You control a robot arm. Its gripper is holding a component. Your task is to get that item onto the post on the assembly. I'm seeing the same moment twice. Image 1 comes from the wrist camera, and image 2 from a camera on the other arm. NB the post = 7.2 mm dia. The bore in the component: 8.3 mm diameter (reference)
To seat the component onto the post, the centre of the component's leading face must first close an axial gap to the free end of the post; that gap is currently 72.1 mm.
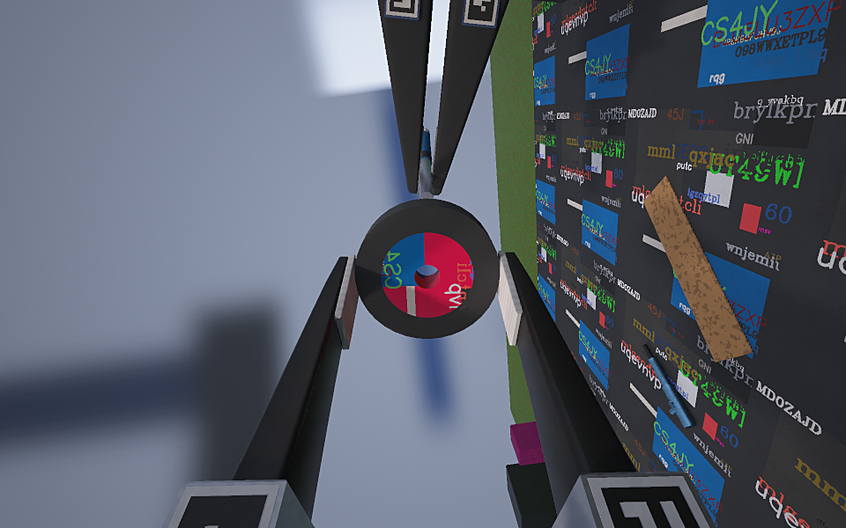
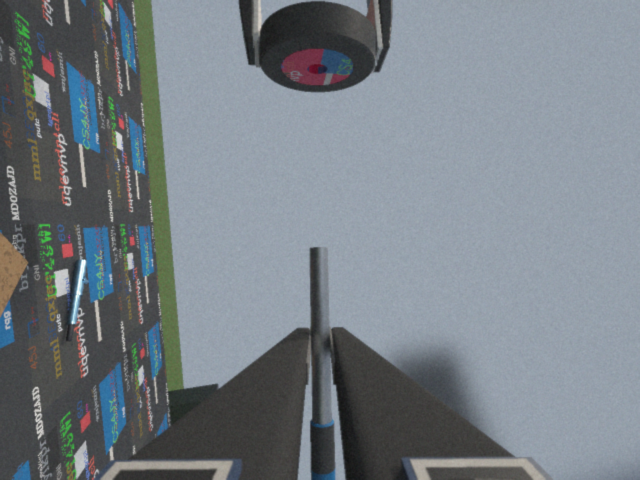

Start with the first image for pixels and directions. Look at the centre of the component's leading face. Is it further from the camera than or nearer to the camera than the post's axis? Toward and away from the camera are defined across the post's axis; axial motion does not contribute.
nearer
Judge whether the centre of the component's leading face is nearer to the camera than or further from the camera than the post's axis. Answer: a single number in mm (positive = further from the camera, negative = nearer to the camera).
-4.2
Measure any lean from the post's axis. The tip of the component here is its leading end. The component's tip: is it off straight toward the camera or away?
Away, by 9°.
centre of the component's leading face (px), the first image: (427, 264)
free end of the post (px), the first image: (426, 198)
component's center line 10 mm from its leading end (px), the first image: (427, 276)
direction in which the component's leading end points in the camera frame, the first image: [0.00, -0.37, 0.93]
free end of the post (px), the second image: (318, 247)
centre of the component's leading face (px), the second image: (317, 69)
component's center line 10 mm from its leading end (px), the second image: (317, 43)
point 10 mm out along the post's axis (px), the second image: (318, 222)
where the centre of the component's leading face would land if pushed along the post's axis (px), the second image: (321, 246)
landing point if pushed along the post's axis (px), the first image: (425, 190)
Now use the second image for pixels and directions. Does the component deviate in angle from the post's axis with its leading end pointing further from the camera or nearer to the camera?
further
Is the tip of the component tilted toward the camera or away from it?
away
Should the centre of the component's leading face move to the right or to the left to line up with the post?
left
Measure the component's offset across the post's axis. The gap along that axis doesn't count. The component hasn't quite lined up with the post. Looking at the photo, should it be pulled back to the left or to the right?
It should be pulled back to the left.
